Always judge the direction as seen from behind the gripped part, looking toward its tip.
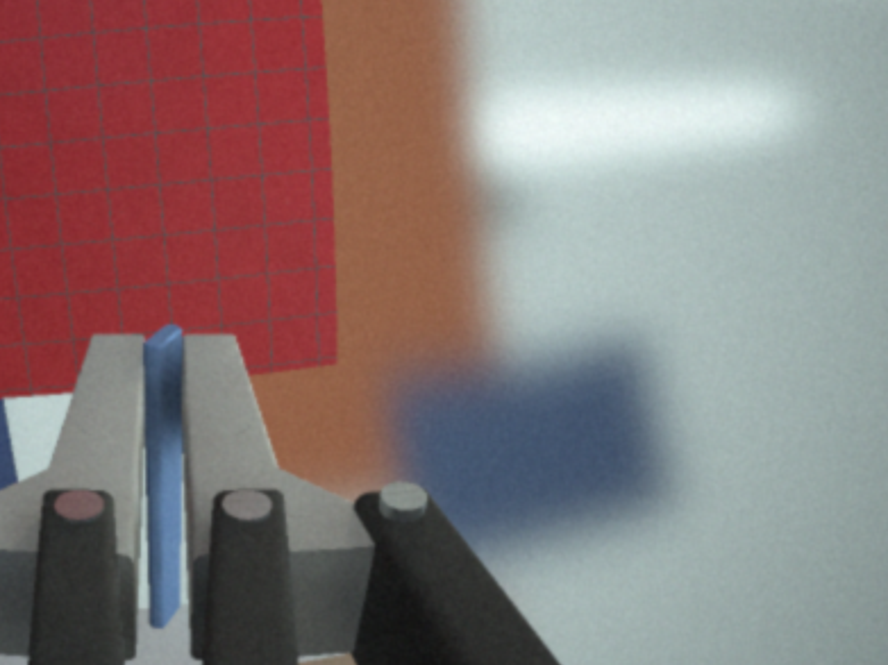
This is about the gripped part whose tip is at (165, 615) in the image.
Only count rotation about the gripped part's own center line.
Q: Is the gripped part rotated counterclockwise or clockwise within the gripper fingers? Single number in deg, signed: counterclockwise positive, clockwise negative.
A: -28

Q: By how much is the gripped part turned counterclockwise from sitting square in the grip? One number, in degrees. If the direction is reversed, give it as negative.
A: -28
